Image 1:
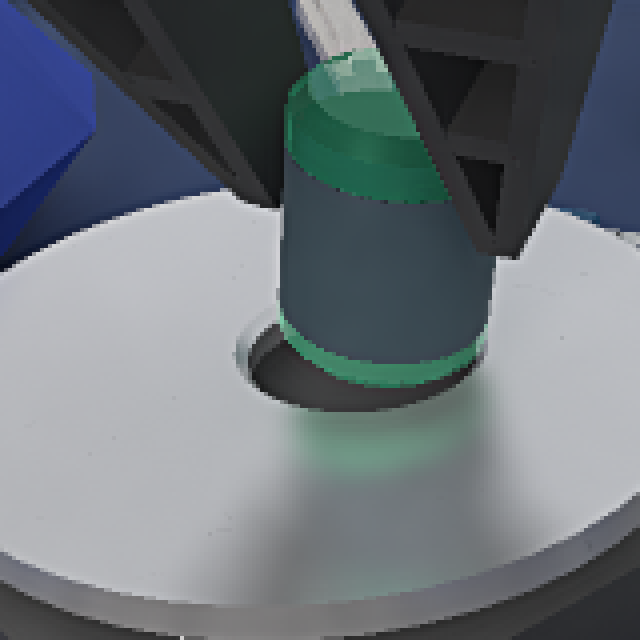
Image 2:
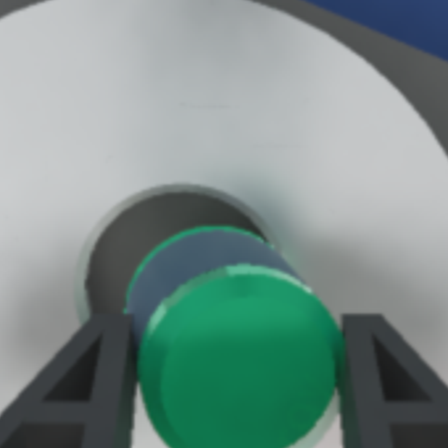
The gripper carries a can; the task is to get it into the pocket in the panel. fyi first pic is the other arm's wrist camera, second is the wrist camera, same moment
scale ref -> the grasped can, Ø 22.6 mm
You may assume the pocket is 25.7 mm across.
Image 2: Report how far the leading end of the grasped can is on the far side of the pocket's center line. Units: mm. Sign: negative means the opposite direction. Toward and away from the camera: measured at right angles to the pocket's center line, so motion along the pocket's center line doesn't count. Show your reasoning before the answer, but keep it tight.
Image 2: leading end at [210, 309], pocket at [182, 290]
Image 1: leading end at [381, 336], pocket at [361, 343]
Let g be the gap along the axis, d the offset away from image 2's camera, and s the offset to the right in image 2
s ≈ 4.0 mm
In image 2 it looks 1.9 mm out along the axis: 0.26 g + 0.96 d - 0.05 s = 1.9
In image 1 it looks 0.6 mm out along the axis: 0.86 g - 0.4 d - 0.31 s = 0.6
Solving: g = 2.8 mm, d = 1.4 mm
=> 1.4
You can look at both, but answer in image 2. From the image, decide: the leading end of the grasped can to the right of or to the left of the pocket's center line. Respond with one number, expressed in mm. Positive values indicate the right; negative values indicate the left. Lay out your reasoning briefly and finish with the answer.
Leading end at [210, 309], pocket at [182, 290]
Gap along the axis ≈ 2.8 mm
Pushed straight in, it lands at [211, 303]
Its miss has a component of 30.3 px to the right
Scale that way ≈ 7.65 px/mm
Offset = 30.3 / 7.65 = 4.0 mm
=> 4.0
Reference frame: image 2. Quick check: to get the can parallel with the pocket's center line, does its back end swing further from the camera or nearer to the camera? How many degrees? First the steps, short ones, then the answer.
Leading end at [210, 309]
20 mm back along its center line: [235, 356]
If it were straight, that would be at [208, 357]
The difference has a component of 3.2 px nearer to the camera
At about 8.53 px/mm, that's 3.2 / 8.53 = 0.4 mm
Its back end leans asin(0.4 / 20) = 1° that way, so its leading end points further from the camera
=> 1° further
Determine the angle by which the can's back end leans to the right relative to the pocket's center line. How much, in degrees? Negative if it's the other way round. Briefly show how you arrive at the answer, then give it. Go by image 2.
Leading end at [210, 309]
20 mm back along its center line: [235, 356]
If it were straight, that would be at [208, 357]
The difference has a component of 26.7 px to the right
At about 8.9 px/mm, that's 26.7 / 8.9 = 3.0 mm
Its back end leans asin(3.0 / 20) = 9° that way, so its leading end points to the left
=> 9
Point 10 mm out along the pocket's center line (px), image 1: [355, 263]
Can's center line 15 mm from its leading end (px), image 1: [391, 216]
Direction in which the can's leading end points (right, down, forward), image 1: [-0.10, 0.73, 0.68]
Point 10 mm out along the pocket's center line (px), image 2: [179, 311]
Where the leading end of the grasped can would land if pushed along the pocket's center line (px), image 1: [383, 358]
